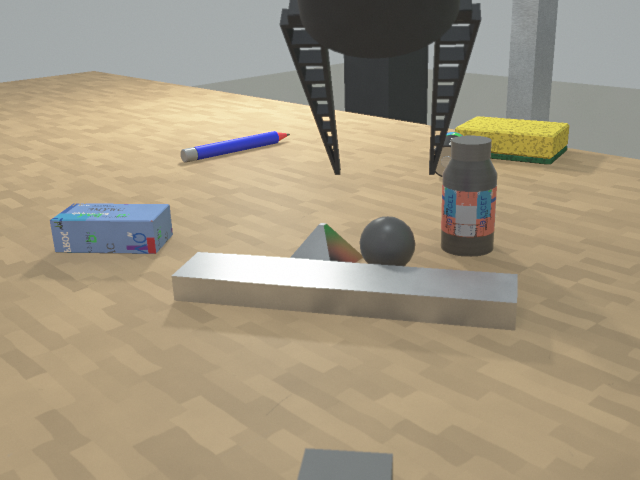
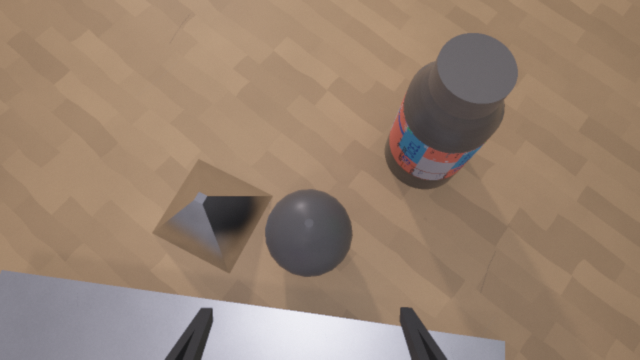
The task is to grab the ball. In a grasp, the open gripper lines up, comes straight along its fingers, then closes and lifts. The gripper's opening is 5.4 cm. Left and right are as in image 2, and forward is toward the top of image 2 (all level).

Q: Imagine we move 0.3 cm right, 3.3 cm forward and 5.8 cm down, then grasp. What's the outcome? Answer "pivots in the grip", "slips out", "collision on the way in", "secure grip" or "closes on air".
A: secure grip

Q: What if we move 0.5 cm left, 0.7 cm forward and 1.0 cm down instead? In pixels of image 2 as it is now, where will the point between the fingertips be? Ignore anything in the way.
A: [290, 293]

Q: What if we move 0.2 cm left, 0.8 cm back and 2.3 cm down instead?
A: [300, 343]

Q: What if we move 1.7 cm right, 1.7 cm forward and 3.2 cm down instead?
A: [353, 269]

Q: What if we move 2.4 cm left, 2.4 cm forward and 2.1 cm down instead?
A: [237, 243]

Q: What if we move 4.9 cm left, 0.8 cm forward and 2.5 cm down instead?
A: [164, 292]

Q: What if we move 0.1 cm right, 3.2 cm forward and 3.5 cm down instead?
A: [310, 229]
